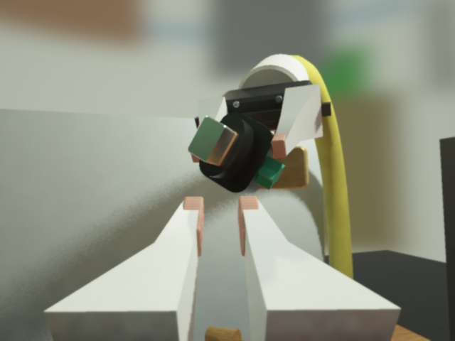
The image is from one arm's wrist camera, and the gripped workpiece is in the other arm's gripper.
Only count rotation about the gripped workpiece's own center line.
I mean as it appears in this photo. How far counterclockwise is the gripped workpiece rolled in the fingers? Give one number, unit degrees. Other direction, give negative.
-32
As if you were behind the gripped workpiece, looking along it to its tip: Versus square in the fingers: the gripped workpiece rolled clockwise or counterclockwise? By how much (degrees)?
Counterclockwise, 32 degrees
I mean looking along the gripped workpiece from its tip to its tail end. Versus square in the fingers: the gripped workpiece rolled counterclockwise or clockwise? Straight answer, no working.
Clockwise
